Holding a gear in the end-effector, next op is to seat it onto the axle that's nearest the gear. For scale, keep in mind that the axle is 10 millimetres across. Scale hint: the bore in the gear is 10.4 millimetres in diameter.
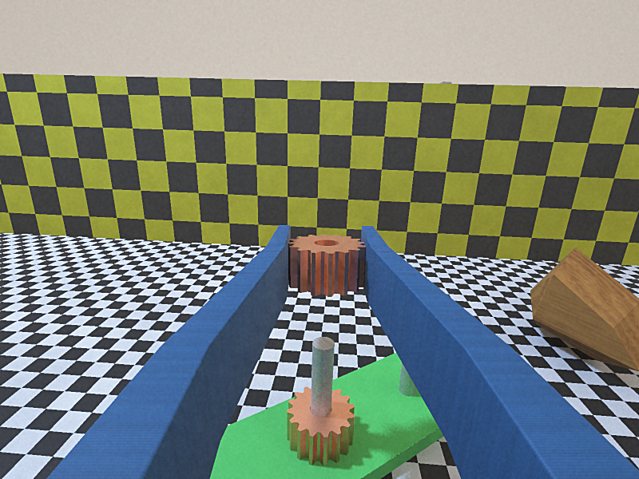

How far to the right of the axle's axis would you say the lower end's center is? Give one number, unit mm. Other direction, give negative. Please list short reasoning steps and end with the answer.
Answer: Lower end at [325, 281], axle at [323, 343]
Gap along the axis ≈ 30.4 mm
Pushed straight on, it lands at [323, 343]
Its miss has a component of 0.0 px left
Scale that way ≈ 2.21 px/mm
Offset = 0.0 / 2.21 = 0.0 mm
So: 0.0

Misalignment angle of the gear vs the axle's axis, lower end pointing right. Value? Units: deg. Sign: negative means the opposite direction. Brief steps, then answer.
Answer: Lower end at [325, 281]
10 mm back along its center line: [326, 259]
If it were straight, that would be at [326, 259]
The difference has a component of 0.4 px left
At about 2.4 px/mm, that's 0.4 / 2.4 = 0.2 mm
Its top leans asin(0.2 / 10) = 1° that way, so its lower end points right
So: 1

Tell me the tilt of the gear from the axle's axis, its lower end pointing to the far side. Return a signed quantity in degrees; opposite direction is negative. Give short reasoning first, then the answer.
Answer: If it were straight, the gear would be seen about 65° from end-on
It's seen about 70° from end-on
Its top leans 70 - 65 = 5° to the far side, so its lower end points to the near side
So: -5

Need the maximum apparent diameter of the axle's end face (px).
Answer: 22 px

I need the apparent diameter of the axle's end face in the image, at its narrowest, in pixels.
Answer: 13 px

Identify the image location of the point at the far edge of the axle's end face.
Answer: [323, 336]

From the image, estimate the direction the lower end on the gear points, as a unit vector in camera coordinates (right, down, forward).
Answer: [-0.01, 0.97, 0.23]
